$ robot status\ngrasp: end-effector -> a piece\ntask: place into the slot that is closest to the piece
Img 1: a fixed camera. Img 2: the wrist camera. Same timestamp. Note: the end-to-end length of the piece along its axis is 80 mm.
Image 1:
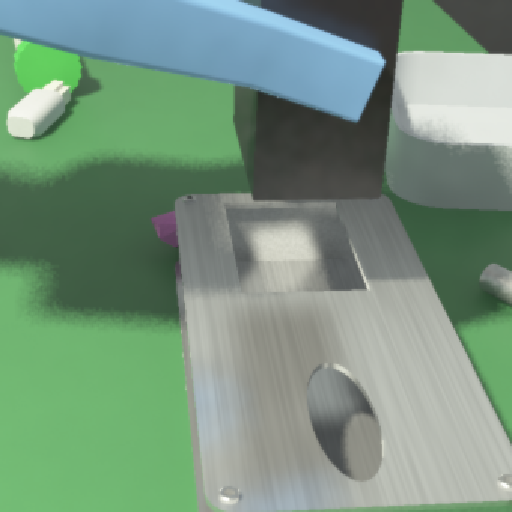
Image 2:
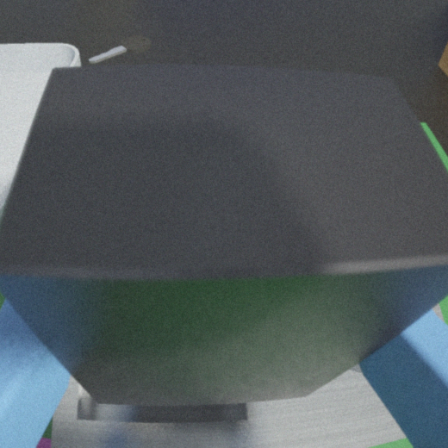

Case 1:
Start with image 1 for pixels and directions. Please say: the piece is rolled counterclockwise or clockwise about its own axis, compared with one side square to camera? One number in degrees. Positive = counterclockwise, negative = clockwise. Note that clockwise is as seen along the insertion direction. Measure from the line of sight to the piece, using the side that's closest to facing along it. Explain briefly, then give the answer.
Across its lower end, its midline runs from (245, 160) to (358, 158)
Square to the camera, that would run from (244, 156) to (359, 162)
So it's rolled about 10° counterclockwise
Answer: +10
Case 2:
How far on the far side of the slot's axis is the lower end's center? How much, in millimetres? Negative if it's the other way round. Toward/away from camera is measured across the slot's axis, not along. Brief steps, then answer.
Image 1: lower end at (302, 159), slot at (292, 244)
Image 2: lower end at (201, 345), slot at (162, 371)
Let g be the gap along the axis, d the offset away from image 1's camera, and s the offset to the right in image 1
s ≈ 1.3 mm
In image 1 it looks 25.6 mm out along the axis: 0.88 g + 0.47 d = 25.6
In image 2 it looks 11.6 mm across the axis (right is positive): -0.98 d + 0.19 s = 11.6
Solving: g = 35.3 mm, d = -11.6 mm
Answer: -11.6
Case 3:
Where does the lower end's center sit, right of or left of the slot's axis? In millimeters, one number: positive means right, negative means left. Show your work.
Lower end at (302, 159), slot at (292, 244)
Gap along the axis ≈ 35.0 mm
Pushed straight in, it lands at (295, 261)
Its miss has a component of 3.9 px right
Scale that way ≈ 3.07 px/mm
Offset = 3.9 / 3.07 = 1.3 mm
Answer: +1.3
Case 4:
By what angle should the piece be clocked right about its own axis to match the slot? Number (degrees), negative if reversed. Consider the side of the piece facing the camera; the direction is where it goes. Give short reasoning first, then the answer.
Across its lower end, its midline runs from (245, 160) to (358, 158)
Matched to the slot, that would run from (245, 160) to (358, 158)
So it's rolled about 0°
Answer: 0
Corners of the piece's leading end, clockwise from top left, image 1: (236, 124), (341, 123), (377, 198), (255, 201)
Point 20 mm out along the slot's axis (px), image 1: (296, 188)
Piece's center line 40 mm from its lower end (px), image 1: (310, 26)
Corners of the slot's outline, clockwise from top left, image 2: (84, 320), (240, 320), (247, 419), (76, 419)
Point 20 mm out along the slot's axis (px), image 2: (161, 357)
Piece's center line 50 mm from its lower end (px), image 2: (224, 262)
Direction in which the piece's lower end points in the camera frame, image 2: [0.00, 0.64, 0.77]
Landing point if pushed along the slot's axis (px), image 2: (193, 372)
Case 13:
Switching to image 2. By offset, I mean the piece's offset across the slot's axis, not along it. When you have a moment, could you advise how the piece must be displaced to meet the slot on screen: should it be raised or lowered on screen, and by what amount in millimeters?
Raised, 0.7 mm
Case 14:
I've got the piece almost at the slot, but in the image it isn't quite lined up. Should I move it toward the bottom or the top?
top
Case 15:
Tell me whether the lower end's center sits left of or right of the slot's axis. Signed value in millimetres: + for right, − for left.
+11.6
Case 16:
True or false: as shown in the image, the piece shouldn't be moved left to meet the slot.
False
